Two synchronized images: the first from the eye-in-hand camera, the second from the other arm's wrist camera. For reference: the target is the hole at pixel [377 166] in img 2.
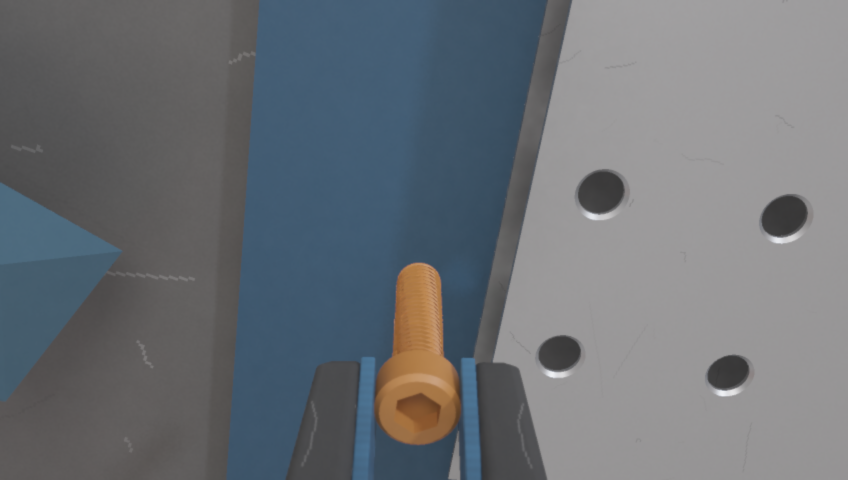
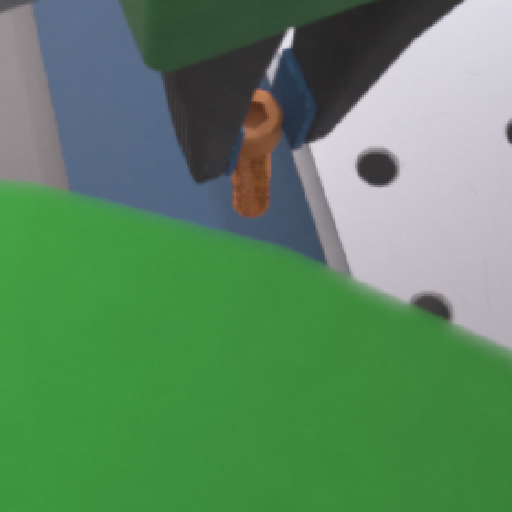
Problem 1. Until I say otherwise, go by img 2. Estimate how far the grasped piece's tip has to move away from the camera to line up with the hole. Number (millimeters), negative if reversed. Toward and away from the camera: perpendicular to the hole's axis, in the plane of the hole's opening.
26.0
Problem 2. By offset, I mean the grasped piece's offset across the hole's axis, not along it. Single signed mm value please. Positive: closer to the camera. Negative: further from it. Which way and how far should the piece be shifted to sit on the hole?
-26.0
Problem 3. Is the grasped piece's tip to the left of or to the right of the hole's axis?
left
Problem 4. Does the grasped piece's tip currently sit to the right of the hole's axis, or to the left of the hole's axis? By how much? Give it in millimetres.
27.6 mm left
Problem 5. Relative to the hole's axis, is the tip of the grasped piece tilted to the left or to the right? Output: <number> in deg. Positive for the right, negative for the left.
1
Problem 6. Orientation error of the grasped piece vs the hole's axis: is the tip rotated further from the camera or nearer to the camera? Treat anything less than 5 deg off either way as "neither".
neither
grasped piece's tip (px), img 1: (418, 281)
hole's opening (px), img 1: (602, 194)
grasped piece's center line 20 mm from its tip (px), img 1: (418, 341)
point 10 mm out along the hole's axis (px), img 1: (613, 215)
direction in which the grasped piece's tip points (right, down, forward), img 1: [0.00, -0.44, 0.90]
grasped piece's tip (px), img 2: (250, 202)
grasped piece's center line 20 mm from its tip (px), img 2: (250, 159)
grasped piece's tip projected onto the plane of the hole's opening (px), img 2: (248, 245)
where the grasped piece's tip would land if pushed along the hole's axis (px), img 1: (416, 229)
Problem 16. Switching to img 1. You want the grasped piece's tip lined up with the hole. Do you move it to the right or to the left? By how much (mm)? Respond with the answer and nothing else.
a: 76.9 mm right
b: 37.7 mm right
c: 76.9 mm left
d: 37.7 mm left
b
